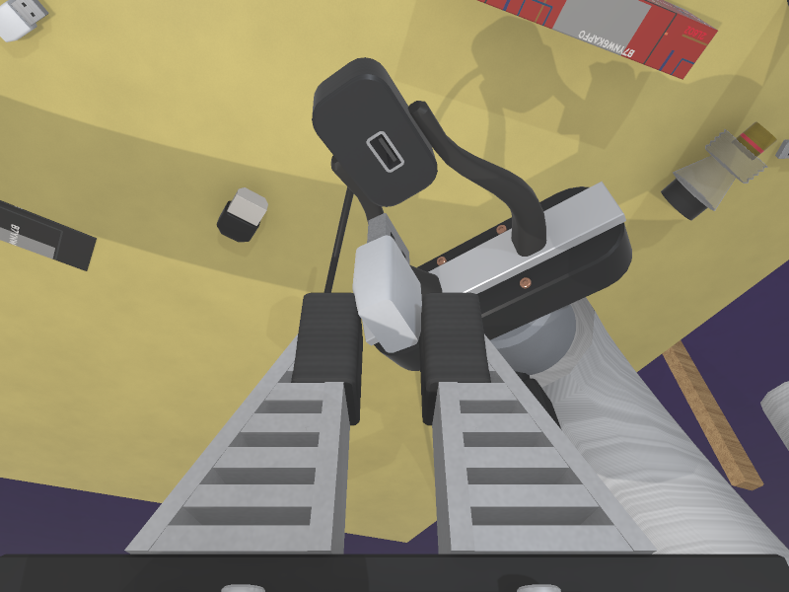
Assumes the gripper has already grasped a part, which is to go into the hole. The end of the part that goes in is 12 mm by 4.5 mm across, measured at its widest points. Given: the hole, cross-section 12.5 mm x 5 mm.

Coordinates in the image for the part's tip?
(389, 236)

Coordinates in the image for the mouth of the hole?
(385, 152)

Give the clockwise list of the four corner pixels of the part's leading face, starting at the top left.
(367, 220), (385, 211), (409, 251), (392, 259)

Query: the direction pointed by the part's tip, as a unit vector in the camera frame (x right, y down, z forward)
[0.00, -0.63, 0.77]

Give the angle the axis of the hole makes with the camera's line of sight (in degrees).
27

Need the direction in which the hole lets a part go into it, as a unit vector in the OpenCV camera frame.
[-0.08, -0.68, 0.73]

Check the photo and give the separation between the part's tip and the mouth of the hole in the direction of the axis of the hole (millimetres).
60.4

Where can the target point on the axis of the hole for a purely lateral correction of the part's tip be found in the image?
(404, 269)

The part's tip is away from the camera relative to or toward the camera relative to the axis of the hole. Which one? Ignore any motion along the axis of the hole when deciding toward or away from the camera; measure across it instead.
Toward

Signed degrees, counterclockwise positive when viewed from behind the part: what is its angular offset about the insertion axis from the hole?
-5

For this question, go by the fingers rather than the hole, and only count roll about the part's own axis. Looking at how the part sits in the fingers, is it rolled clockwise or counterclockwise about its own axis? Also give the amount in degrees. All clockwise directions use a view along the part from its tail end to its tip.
27° counterclockwise

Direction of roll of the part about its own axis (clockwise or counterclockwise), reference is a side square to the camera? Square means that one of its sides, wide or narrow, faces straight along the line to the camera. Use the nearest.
Counterclockwise

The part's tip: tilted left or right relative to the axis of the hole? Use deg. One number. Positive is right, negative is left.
4

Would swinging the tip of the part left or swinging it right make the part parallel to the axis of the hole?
Left

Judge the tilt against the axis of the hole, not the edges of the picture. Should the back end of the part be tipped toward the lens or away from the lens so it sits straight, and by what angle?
Away from the lens, 4°

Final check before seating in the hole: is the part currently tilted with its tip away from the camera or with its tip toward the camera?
It is tilted with its tip 4° away from the camera.
